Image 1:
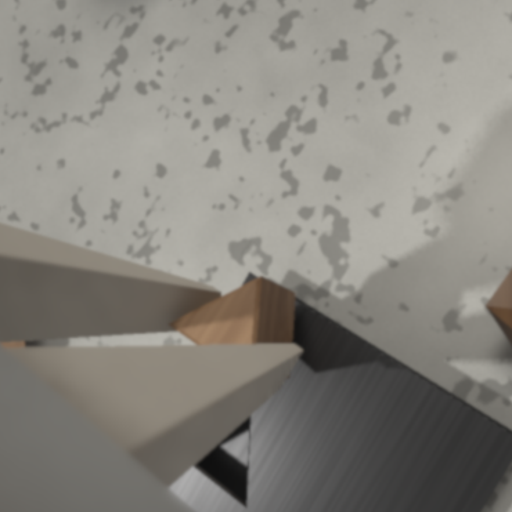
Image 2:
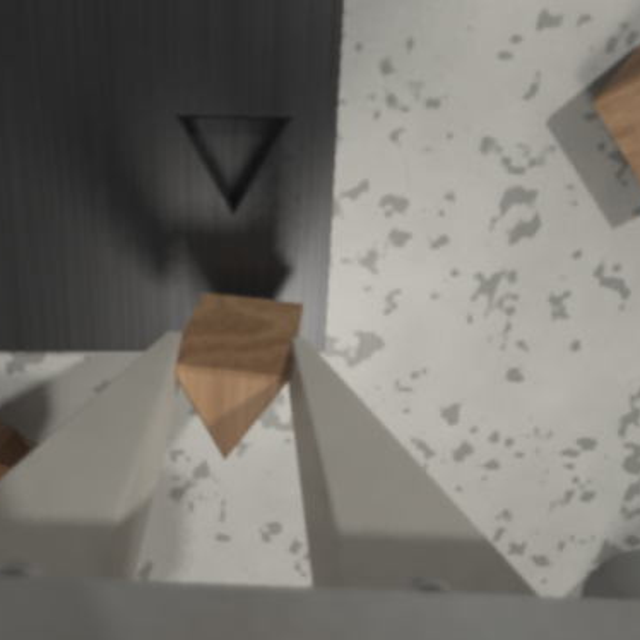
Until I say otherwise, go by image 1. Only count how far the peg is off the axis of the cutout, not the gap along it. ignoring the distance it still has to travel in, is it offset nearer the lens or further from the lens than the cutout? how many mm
nearer the lens, 21 mm
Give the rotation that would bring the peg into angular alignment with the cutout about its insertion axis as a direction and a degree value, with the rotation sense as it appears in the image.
anticlockwise 2 deg
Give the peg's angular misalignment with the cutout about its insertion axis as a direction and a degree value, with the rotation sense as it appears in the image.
clockwise 2 deg
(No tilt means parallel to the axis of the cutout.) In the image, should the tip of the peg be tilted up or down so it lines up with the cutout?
down
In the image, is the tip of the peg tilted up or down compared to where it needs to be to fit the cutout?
up
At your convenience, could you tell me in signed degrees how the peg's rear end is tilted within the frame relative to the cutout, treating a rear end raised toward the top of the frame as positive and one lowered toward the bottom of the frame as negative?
-3°
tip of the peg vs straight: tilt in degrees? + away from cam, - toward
+9°
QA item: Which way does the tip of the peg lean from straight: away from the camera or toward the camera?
The tip leans 9° away from the camera.
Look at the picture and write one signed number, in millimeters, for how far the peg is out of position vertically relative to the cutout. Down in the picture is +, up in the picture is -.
-37 mm
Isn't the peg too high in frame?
Yes
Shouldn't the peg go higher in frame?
No
